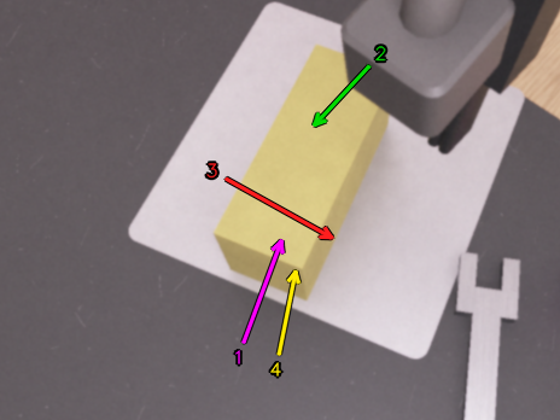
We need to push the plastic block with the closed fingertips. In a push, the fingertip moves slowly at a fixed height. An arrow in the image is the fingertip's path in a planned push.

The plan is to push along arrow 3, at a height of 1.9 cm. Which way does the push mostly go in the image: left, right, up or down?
right

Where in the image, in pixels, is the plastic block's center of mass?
(311, 172)

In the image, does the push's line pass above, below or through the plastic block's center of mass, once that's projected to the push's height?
Below it

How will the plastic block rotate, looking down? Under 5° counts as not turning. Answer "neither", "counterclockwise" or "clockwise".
counterclockwise
